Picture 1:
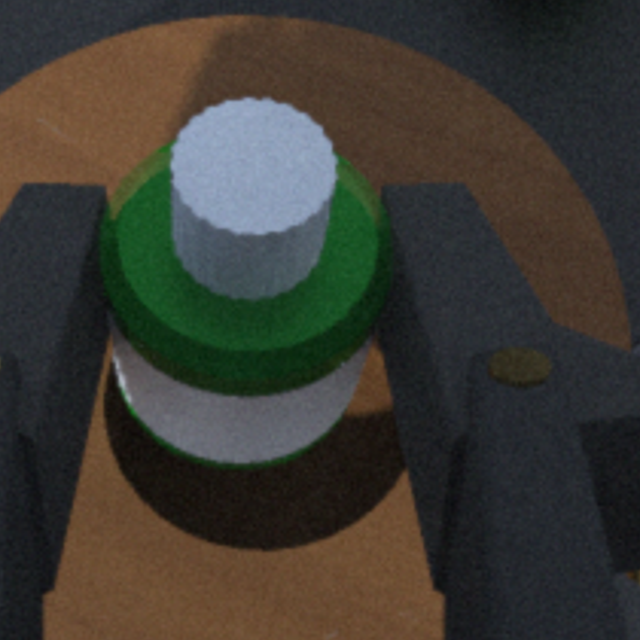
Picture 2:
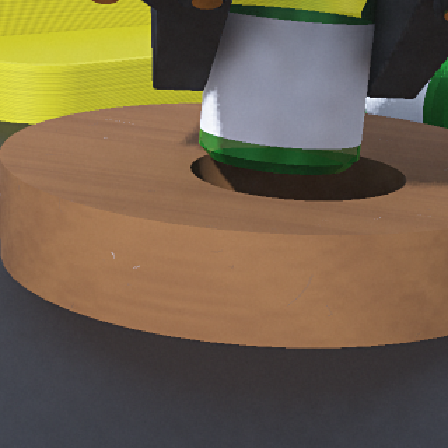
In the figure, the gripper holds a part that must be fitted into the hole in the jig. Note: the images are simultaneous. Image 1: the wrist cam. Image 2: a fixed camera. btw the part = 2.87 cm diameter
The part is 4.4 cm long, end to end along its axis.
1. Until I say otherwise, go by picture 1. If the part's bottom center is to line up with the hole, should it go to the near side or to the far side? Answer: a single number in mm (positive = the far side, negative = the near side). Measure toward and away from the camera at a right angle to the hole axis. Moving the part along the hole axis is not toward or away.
-4.3
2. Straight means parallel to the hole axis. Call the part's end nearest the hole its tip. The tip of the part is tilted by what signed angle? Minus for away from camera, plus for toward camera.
+3°
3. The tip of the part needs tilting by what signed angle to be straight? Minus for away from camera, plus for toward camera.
-3°
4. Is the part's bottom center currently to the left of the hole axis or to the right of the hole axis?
left
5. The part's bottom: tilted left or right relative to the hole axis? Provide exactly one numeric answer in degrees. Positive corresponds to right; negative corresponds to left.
-3
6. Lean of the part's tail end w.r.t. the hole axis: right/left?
right
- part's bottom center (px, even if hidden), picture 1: (237, 364)
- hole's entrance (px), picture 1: (262, 398)
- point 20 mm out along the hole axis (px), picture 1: (263, 340)
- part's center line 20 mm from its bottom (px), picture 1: (243, 290)
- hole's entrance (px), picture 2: (298, 172)
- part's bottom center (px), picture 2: (278, 160)
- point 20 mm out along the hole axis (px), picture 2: (305, 58)
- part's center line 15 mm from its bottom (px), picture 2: (286, 76)
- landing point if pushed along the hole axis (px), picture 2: (277, 166)
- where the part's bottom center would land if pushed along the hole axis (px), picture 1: (237, 366)
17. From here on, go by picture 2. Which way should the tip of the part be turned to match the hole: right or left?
Right
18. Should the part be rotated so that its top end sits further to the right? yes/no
no
